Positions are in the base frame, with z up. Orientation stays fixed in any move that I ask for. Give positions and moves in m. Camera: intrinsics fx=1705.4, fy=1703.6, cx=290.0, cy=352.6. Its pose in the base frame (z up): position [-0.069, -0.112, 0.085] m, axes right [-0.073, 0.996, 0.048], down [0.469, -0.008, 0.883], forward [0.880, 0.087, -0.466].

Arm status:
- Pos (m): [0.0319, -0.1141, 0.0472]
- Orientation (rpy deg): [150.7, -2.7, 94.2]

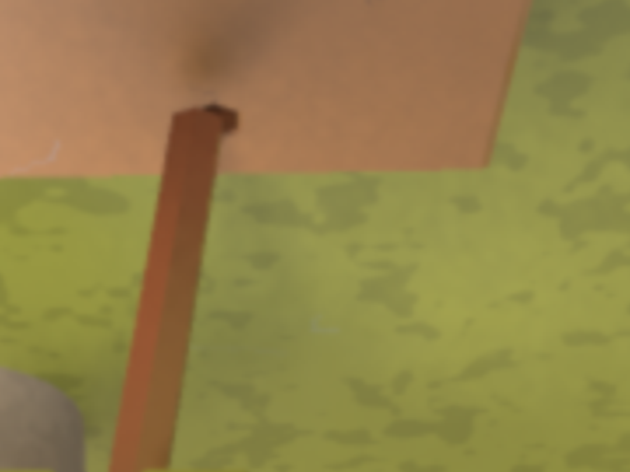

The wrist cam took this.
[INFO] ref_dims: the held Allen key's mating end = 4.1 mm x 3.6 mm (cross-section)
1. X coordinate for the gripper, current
0.0319
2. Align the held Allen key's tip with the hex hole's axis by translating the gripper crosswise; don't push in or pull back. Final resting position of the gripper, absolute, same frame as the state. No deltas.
[0.0352, -0.1128, 0.0472]
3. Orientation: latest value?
[150.7, -2.7, 94.2]
